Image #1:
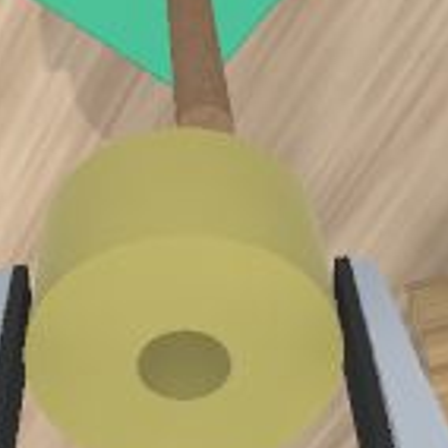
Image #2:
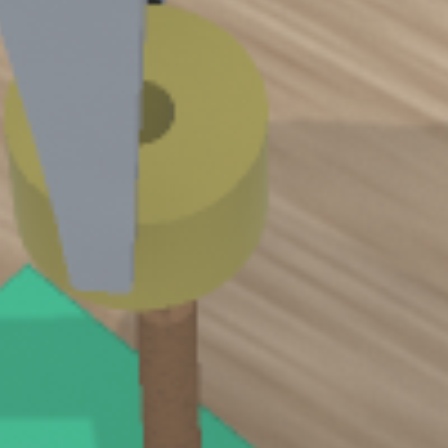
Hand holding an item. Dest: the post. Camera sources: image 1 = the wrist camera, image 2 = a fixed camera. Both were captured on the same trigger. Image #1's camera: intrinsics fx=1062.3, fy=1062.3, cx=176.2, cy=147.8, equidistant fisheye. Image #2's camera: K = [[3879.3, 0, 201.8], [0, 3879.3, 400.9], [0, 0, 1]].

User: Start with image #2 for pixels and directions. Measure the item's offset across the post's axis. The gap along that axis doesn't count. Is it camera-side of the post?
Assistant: Yes.

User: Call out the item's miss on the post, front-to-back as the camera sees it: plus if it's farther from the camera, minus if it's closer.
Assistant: -3.8 mm

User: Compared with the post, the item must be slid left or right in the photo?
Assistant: Right
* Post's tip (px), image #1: (206, 136)
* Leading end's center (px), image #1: (180, 247)
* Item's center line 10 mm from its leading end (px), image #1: (182, 310)
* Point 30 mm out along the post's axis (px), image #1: (225, 288)
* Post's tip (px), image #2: (165, 293)
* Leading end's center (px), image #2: (141, 201)
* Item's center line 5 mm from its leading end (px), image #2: (139, 177)
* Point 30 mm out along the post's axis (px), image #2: (158, 145)
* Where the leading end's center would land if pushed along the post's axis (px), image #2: (147, 322)
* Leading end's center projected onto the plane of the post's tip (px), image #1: (172, 126)

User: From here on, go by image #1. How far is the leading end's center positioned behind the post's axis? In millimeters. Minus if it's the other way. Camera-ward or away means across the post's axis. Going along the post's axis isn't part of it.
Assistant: -1.8
